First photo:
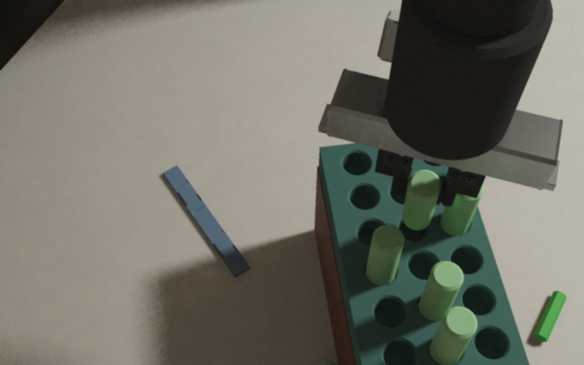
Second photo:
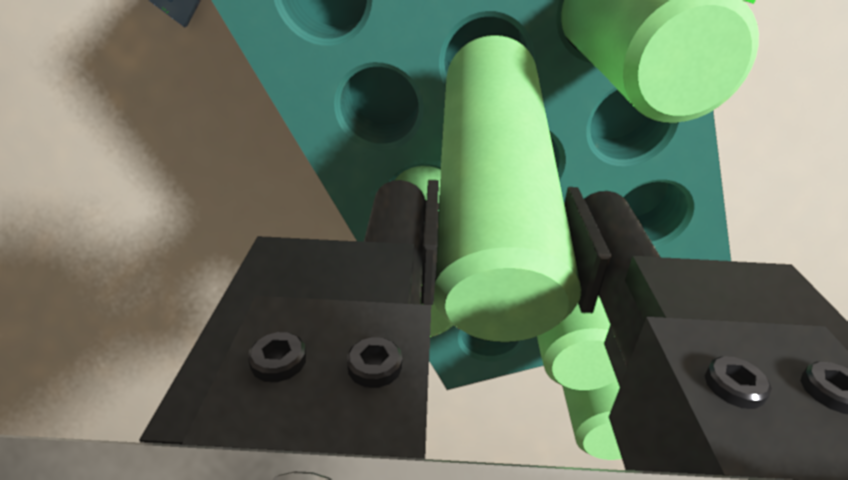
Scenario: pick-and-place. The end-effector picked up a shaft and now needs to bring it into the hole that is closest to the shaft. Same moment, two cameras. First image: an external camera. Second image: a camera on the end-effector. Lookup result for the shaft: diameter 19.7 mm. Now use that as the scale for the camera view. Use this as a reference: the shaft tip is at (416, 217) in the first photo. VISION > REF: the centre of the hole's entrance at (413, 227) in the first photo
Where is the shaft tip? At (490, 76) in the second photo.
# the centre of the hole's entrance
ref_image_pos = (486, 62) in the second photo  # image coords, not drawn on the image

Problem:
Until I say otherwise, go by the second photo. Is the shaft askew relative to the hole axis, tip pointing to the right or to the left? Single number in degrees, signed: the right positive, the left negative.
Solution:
1
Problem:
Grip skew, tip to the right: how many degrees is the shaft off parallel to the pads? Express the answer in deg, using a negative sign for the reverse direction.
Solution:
1
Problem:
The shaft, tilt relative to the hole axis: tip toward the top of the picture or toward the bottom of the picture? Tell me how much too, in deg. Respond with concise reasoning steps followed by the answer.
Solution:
Tip at (490, 76)
50 mm back along its center line: (501, 236)
If it were straight, that would be at (518, 176)
The difference has a component of 64.0 px toward the bottom of the picture
At about 6.04 px/mm, that's 64.0 / 6.04 = 10.6 mm
Its tail end leans asin(10.6 / 50) = 12° that way, so its tip points toward the top of the picture
=> 12 deg up
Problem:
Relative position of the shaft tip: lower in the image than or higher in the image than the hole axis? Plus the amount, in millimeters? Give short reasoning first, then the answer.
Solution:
Tip at (490, 76), hole at (486, 62)
Gap along the axis ≈ 13.5 mm
Pushed straight in, it lands at (486, 61)
Its miss has a component of 1.5 px toward the top of the picture
Scale that way ≈ 4.22 px/mm
Offset = 1.5 / 4.22 = 0.4 mm
=> 0.4 mm higher
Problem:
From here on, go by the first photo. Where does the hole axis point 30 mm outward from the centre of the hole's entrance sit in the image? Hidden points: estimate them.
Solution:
(420, 205)
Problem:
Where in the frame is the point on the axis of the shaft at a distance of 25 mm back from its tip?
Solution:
(419, 205)
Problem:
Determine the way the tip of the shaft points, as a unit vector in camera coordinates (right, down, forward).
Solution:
[0.09, 0.36, 0.93]
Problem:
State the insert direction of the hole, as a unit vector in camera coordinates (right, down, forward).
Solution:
[0.00, 0.54, 0.84]
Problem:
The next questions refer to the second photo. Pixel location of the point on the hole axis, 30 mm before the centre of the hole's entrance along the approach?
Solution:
(497, 101)
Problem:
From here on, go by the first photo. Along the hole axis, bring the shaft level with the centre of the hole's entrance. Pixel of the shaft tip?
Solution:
(413, 226)
